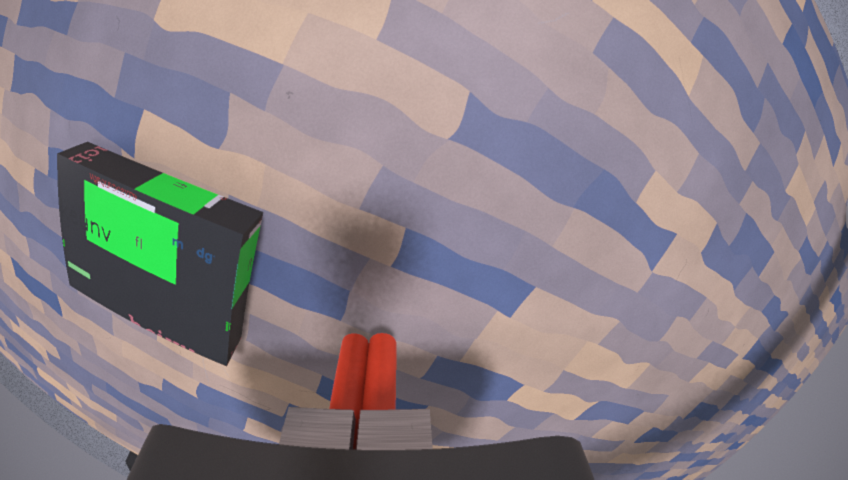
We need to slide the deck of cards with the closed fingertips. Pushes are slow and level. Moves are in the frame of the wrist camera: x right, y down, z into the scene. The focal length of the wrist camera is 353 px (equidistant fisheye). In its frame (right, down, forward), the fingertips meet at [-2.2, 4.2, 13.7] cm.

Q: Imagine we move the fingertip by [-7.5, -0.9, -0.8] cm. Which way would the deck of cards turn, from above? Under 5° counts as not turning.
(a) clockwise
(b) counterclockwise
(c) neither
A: a

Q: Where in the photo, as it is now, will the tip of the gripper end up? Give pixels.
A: [200, 315]

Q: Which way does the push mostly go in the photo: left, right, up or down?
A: left

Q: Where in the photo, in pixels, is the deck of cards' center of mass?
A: [144, 254]

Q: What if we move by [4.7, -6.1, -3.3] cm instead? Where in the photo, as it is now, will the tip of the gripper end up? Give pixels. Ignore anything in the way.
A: [504, 175]

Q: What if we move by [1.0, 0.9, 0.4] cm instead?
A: [396, 360]

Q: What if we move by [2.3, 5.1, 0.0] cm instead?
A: [427, 448]
